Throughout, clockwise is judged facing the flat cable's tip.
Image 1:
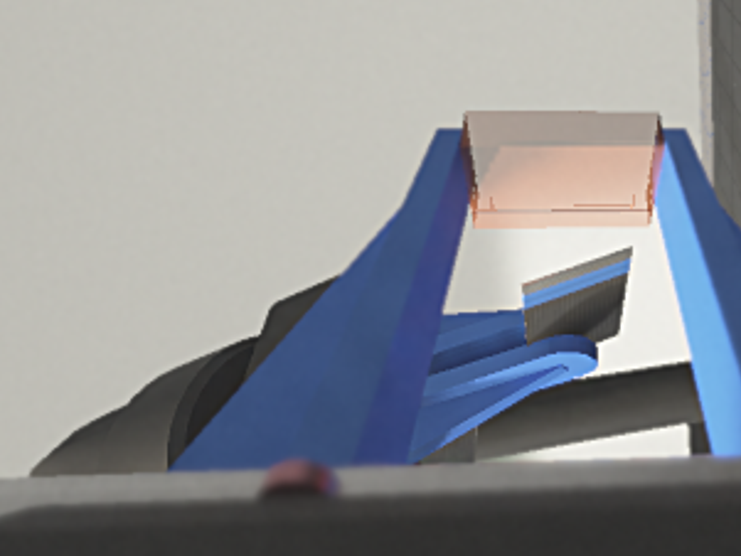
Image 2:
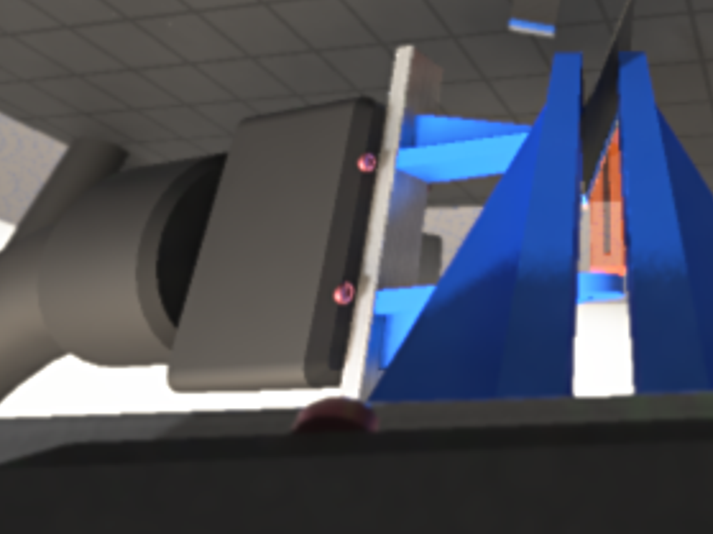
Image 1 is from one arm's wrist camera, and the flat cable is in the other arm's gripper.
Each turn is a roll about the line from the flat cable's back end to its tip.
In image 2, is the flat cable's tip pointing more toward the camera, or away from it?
Away

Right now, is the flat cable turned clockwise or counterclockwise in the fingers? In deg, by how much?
Counterclockwise, 20°
